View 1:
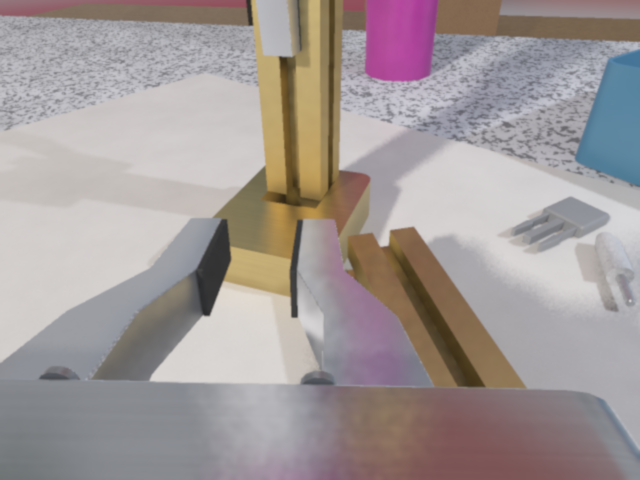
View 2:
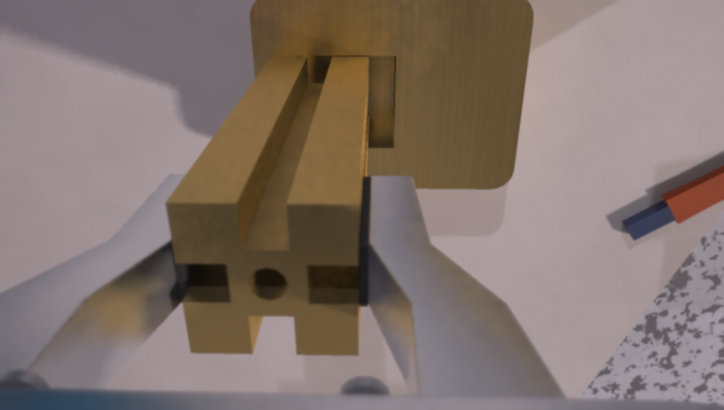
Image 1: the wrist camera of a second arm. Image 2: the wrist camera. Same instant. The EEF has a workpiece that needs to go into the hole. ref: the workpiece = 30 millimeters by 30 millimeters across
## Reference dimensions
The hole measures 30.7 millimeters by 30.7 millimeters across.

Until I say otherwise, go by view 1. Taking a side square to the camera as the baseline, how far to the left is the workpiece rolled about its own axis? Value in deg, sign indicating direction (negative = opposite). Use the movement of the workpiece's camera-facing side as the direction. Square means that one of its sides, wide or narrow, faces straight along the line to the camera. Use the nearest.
23
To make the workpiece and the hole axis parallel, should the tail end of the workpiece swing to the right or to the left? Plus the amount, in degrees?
1 degree left
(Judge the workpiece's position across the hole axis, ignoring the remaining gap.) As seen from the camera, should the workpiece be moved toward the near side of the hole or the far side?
near
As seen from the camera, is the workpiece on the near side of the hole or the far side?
far
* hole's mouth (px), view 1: (298, 190)
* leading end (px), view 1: (304, 182)
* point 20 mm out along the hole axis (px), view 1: (296, 155)
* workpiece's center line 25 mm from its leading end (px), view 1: (303, 139)
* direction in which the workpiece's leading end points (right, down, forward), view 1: [0.01, 0.80, 0.60]
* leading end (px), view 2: (321, 103)
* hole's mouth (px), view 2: (347, 103)
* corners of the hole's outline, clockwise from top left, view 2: (297, 55), (396, 55), (394, 148), (302, 147)
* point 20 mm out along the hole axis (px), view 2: (343, 125)
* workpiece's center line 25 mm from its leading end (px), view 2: (313, 130)
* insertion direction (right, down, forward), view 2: [0.03, -0.47, 0.88]
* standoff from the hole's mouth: 0.5 mm
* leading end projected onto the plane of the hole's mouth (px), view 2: (321, 103)
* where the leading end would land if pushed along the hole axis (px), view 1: (304, 183)
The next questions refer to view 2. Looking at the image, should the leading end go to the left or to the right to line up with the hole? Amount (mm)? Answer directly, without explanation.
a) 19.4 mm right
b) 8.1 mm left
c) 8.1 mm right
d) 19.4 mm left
c
